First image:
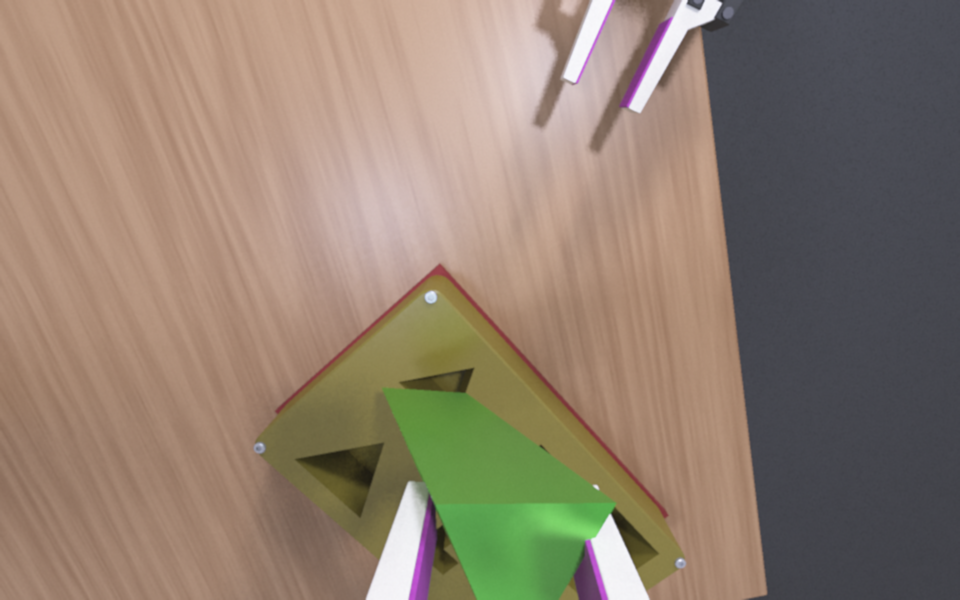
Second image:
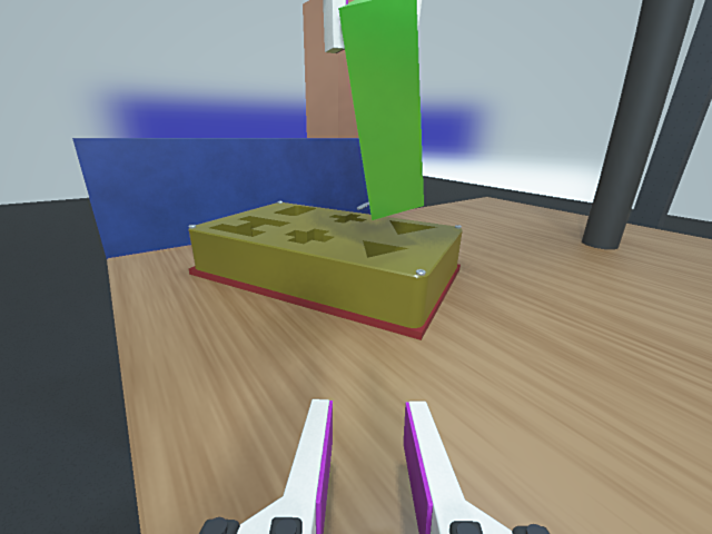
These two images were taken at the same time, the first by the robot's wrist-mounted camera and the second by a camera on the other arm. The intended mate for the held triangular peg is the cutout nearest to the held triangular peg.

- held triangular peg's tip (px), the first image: (422, 415)
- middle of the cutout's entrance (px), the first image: (441, 395)
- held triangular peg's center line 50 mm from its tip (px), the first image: (444, 446)
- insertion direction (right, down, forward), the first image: [-0.01, -0.24, 0.97]
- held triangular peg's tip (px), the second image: (393, 205)
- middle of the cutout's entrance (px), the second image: (379, 248)
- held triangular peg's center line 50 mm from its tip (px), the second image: (386, 144)
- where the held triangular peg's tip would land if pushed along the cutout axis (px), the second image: (390, 250)
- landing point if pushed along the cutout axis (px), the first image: (430, 382)

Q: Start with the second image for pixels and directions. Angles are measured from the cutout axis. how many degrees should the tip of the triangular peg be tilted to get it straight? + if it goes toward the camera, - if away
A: +20°

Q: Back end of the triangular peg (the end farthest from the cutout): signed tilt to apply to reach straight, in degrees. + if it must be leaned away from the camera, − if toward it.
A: 20°

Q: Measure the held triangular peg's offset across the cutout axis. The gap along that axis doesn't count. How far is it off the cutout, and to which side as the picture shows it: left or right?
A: 8.8 mm to the right

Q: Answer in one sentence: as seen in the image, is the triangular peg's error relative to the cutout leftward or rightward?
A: Its error is rightward.

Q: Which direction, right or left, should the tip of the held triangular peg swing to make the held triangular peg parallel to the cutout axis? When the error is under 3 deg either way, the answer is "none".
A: left

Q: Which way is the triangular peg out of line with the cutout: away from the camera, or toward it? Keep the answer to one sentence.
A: It is out of line toward the camera.

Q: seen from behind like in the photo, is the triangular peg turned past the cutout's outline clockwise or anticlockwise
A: clockwise
